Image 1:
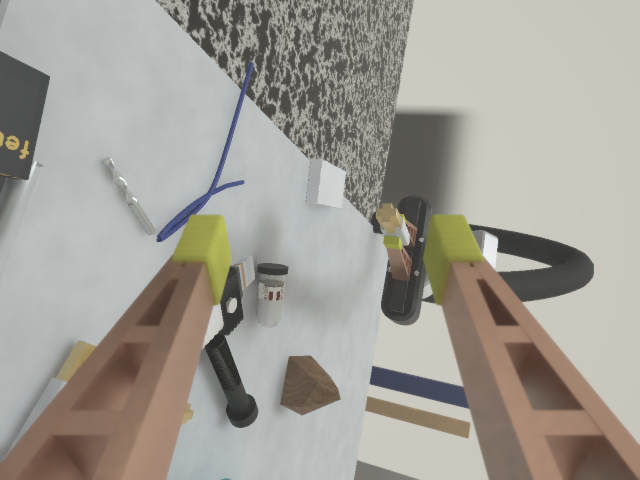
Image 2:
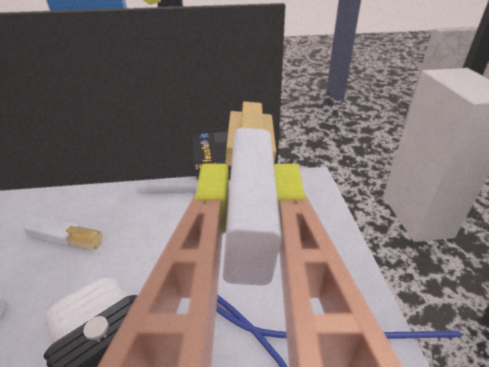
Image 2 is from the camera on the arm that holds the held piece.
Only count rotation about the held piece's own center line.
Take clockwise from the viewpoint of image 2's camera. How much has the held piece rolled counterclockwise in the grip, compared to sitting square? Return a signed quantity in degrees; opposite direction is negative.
-6
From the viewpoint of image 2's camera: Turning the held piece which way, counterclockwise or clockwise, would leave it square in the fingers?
counterclockwise
